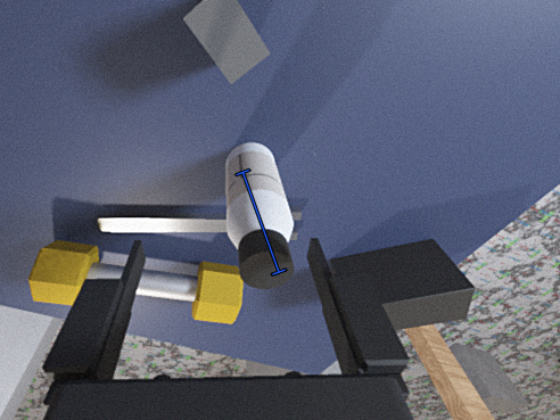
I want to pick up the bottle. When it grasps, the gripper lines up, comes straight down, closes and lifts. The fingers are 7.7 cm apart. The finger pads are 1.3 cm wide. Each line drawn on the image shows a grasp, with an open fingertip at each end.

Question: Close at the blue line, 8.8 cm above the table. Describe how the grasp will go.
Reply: It's held firmly, and lifts cleanly.
